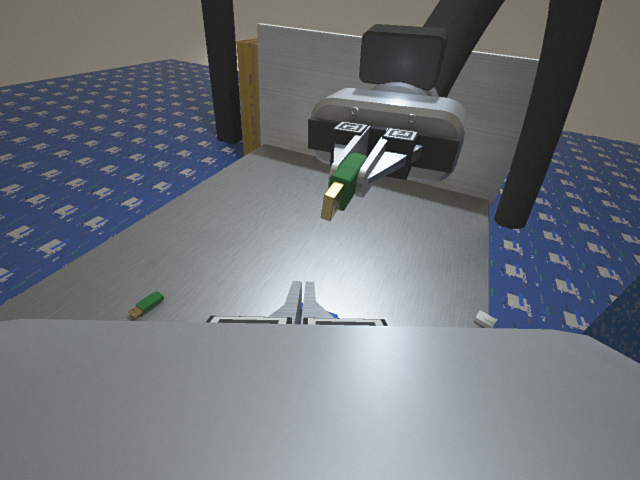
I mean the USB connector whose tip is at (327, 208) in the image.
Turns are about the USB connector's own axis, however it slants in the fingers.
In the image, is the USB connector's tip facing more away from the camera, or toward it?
toward
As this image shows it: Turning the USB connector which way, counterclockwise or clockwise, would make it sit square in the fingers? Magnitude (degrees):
counterclockwise, 7°
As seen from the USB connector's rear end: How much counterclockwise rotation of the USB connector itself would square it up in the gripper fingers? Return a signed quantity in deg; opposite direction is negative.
-7
